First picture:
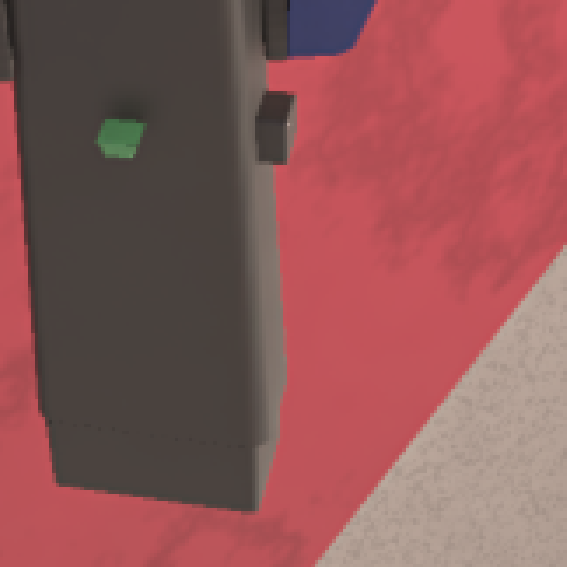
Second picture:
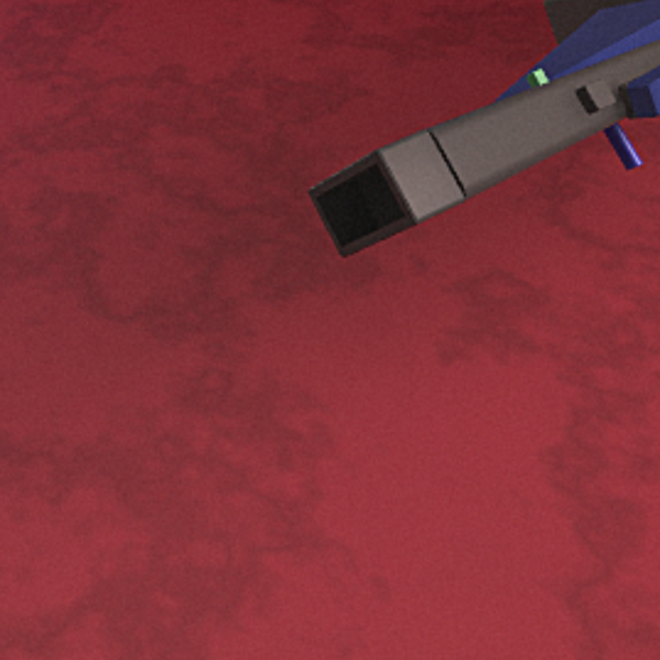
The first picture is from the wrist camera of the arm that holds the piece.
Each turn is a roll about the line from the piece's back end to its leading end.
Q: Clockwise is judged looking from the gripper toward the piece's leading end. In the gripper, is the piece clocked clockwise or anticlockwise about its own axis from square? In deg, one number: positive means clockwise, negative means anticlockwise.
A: +16
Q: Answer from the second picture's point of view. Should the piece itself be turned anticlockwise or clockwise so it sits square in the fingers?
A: Clockwise
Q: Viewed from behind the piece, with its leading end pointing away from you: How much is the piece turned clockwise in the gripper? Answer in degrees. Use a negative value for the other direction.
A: +16
